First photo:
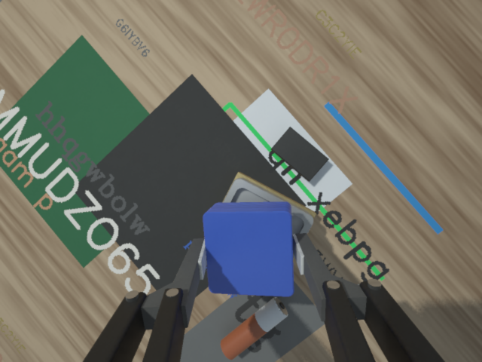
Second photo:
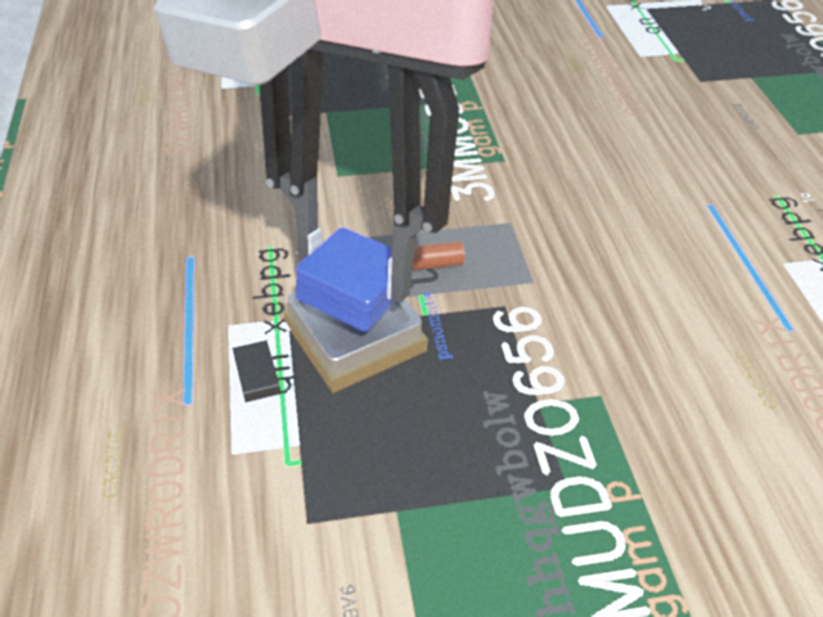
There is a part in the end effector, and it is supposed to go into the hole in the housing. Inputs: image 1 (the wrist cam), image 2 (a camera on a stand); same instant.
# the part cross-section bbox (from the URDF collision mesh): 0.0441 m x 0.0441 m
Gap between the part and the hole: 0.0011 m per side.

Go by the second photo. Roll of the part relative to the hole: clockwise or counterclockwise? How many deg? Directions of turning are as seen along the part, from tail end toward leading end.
counterclockwise, 30.0°
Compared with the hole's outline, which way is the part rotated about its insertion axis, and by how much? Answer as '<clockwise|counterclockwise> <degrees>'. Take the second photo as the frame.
counterclockwise 30.0
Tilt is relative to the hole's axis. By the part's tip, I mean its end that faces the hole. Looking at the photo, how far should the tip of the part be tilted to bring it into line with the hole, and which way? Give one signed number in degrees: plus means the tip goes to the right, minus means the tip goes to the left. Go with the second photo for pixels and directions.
6.6°
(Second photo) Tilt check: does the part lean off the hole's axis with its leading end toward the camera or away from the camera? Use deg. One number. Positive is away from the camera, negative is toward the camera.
-3.3
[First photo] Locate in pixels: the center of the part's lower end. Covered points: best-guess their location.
x=253, y=239
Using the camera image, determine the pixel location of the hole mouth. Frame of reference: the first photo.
x=255, y=235
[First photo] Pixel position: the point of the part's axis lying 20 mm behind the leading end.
x=248, y=254
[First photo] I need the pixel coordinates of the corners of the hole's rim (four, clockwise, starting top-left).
x=239, y=185, x=306, y=221, x=270, y=286, x=205, y=249
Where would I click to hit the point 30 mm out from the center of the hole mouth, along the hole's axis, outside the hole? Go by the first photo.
x=251, y=250
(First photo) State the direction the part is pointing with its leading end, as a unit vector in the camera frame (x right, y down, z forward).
[0.16, -0.16, 0.97]
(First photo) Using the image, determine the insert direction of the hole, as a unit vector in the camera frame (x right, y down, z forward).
[0.11, -0.04, 0.99]
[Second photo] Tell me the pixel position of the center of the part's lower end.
x=351, y=292
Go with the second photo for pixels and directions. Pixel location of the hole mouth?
x=353, y=308
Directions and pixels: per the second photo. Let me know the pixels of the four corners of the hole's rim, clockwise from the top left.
x=295, y=296, x=370, y=267, x=413, y=319, x=335, y=352
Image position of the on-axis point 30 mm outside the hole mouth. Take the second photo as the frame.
x=351, y=267
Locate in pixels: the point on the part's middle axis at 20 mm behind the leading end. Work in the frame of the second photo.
x=355, y=262
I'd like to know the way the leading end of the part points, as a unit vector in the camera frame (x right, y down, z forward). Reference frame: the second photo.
[-0.12, 0.73, 0.67]
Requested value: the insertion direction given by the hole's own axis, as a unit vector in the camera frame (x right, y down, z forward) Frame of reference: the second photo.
[-0.02, 0.69, 0.72]
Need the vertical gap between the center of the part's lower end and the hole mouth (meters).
0.0132 m
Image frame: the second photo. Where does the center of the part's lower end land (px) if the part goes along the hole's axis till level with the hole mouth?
x=352, y=309
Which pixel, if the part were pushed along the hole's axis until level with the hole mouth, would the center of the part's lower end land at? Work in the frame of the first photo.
x=254, y=233
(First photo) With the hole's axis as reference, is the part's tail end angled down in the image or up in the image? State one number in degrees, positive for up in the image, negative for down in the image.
-6.5
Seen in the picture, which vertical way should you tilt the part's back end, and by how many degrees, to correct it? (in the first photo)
Up, 6.5°
